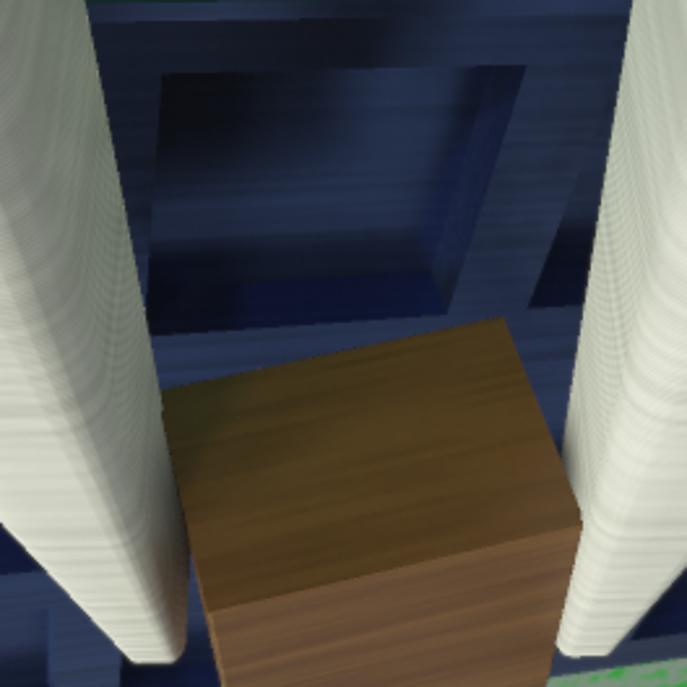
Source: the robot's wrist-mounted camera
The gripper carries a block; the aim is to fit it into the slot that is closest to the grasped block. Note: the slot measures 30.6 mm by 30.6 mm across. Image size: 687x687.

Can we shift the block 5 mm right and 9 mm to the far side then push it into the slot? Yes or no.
No. That move goes the wrong way. Turn the block 11 deg clockwise, as seen from its back end. Shift the block 5 mm right and 9 mm to the near side. Then guide it straight in.
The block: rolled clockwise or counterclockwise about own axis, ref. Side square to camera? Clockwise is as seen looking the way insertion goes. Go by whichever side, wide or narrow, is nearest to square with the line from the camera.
Clockwise
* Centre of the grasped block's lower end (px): (334,451)
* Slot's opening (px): (322,209)
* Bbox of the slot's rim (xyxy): [143, 64, 527, 337]
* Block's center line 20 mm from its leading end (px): (396,650)
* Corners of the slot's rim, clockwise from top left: (161,73), (527,64), (446,315), (143,337)
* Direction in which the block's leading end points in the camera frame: [-0.25, -0.83, 0.49]
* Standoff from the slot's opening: 19 mm
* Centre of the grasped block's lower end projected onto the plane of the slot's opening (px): (288,291)
